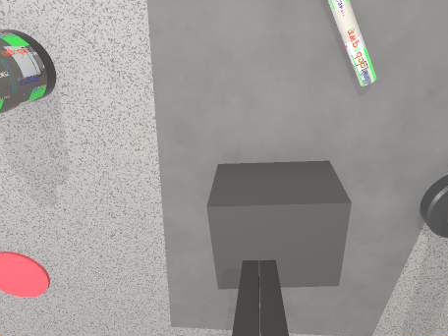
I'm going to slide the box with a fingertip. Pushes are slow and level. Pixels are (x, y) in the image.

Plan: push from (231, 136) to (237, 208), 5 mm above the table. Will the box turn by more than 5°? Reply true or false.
true
